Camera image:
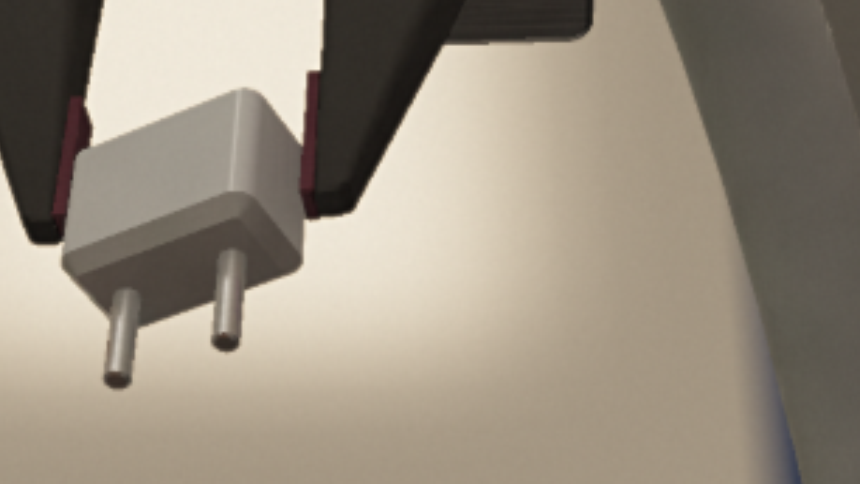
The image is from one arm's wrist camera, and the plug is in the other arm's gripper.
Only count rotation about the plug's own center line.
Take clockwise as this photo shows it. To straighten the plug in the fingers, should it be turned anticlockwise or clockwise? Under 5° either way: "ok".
clockwise

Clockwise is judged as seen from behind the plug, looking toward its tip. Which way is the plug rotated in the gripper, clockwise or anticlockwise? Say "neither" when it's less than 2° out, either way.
clockwise

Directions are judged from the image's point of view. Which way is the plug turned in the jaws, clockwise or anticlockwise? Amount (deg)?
anticlockwise, 19°

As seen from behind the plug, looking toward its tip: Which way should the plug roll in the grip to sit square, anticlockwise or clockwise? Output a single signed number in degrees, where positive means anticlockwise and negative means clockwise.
+19

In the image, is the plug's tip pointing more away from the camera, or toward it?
toward
